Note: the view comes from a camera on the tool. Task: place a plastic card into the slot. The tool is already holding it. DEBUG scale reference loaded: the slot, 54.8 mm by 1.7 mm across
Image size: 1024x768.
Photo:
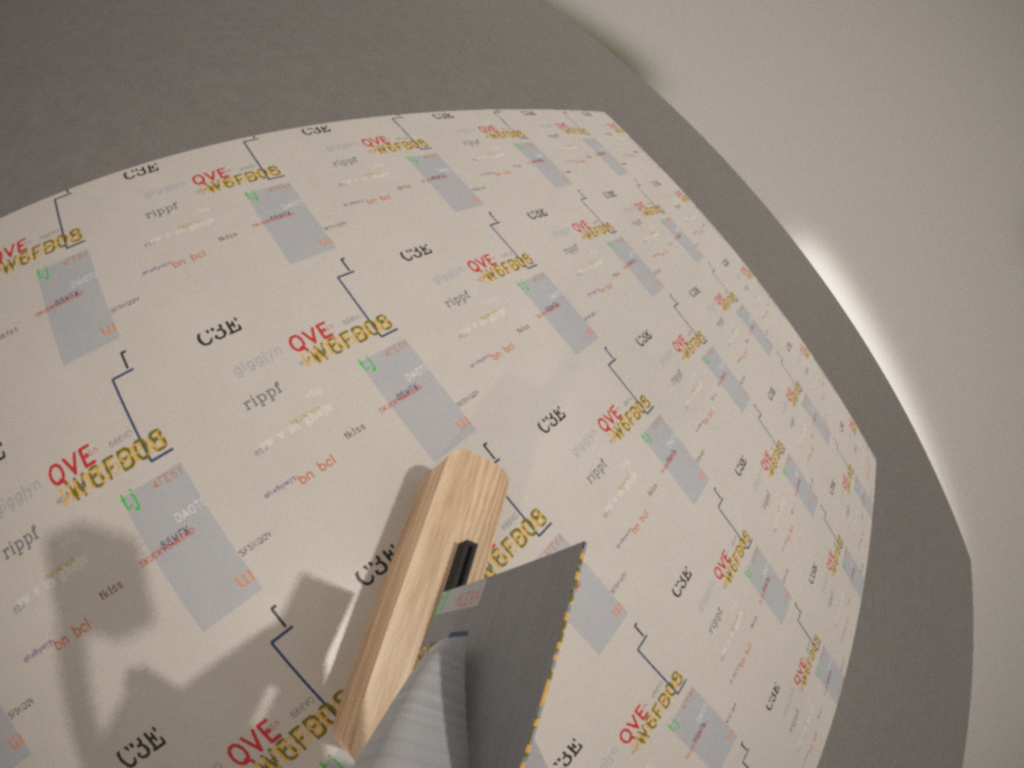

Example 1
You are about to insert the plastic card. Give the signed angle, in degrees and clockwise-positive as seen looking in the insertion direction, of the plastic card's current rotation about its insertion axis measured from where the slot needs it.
+3°
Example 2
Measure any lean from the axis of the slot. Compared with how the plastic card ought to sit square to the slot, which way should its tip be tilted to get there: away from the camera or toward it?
Toward it
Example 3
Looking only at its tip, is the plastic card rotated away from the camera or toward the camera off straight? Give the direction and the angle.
Away from the camera, 2°
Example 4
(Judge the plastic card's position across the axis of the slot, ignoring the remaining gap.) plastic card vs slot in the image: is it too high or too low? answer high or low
low
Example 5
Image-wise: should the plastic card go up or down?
Up
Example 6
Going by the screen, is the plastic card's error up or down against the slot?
The error is down on the screen.
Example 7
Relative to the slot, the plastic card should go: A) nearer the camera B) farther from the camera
B
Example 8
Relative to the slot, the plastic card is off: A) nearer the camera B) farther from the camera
A
